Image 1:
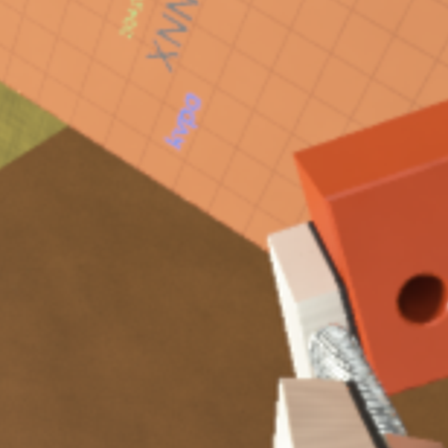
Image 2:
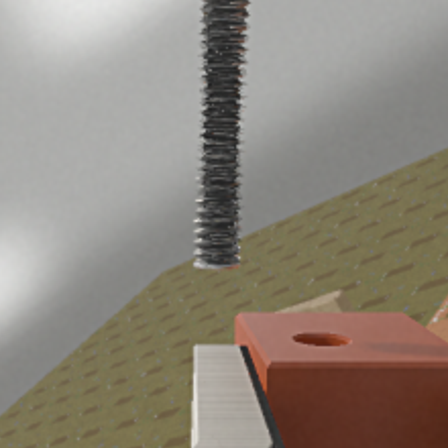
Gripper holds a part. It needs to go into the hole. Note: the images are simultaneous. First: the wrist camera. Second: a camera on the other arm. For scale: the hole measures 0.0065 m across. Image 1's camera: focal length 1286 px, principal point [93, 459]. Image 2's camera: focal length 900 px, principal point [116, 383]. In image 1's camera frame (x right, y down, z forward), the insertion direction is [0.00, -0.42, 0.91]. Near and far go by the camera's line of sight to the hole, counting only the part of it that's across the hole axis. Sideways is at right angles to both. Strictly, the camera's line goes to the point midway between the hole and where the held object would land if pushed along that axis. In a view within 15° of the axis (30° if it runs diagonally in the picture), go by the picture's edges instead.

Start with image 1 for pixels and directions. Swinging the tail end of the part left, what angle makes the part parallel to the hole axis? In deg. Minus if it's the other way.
0
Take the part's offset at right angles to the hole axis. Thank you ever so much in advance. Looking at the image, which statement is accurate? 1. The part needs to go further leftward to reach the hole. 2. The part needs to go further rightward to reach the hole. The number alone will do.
2
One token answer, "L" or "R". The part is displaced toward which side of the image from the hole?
L
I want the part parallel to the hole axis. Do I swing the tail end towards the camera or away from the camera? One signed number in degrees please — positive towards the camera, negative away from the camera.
0
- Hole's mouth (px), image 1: [424, 300]
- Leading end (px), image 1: [331, 346]
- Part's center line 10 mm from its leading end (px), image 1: [345, 375]
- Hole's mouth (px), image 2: [321, 339]
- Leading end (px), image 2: [216, 266]
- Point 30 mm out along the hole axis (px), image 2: [338, 87]
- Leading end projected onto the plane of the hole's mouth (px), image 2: [214, 336]
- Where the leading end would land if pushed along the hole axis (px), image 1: [319, 323]
